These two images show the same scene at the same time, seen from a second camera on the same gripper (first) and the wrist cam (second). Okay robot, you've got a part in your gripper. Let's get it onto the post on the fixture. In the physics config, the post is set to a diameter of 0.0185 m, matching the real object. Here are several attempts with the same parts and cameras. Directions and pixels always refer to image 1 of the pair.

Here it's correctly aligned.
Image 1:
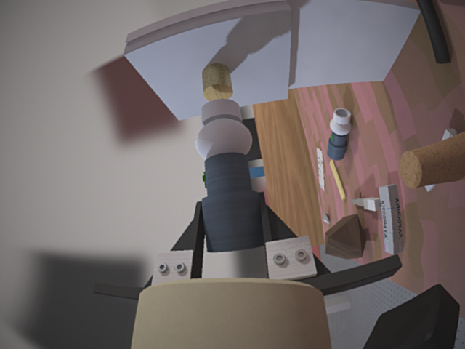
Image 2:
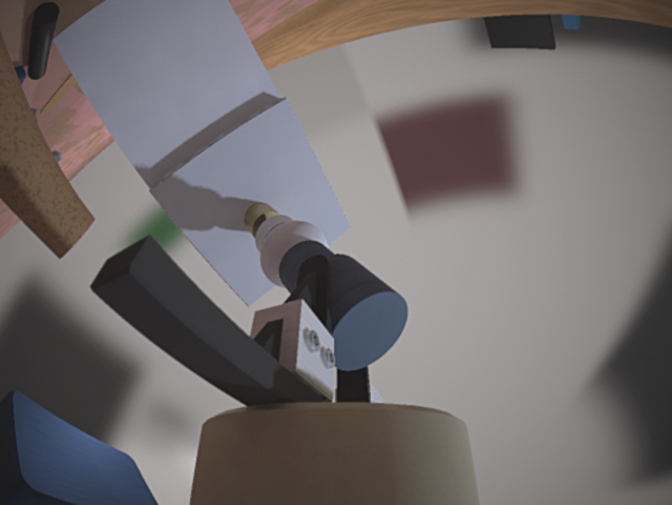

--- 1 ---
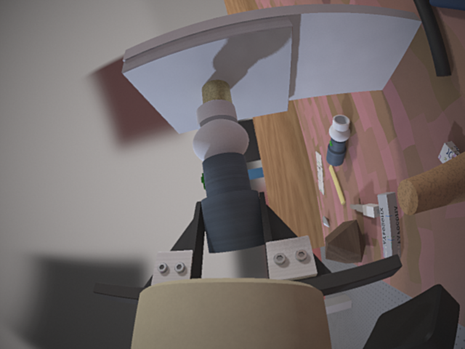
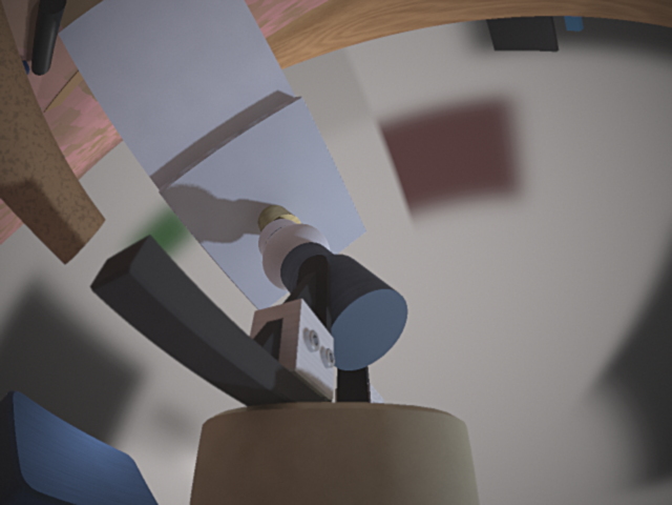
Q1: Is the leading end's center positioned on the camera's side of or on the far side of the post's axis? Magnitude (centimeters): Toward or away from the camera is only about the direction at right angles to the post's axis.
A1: 0.46 cm to the camera's side

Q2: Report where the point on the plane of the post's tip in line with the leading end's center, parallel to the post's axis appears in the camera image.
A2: (215, 107)

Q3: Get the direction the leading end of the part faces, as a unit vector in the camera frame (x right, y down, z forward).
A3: [-0.16, -0.95, 0.28]

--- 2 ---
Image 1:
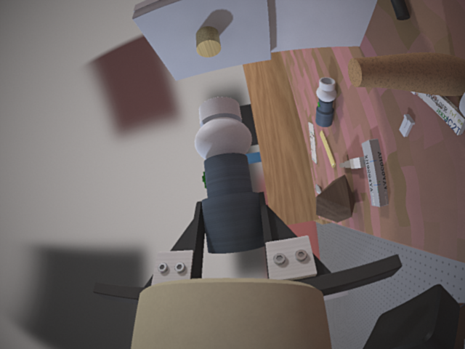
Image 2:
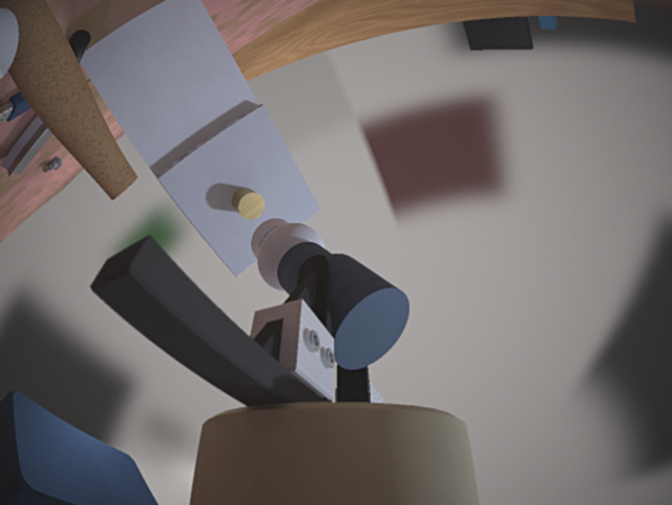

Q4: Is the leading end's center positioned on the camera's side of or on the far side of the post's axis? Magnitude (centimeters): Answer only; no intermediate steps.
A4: 0.83 cm to the camera's side

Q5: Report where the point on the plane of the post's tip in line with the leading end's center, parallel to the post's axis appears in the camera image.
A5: (210, 40)

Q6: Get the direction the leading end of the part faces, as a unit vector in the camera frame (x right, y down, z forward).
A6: [-0.13, -0.97, 0.22]
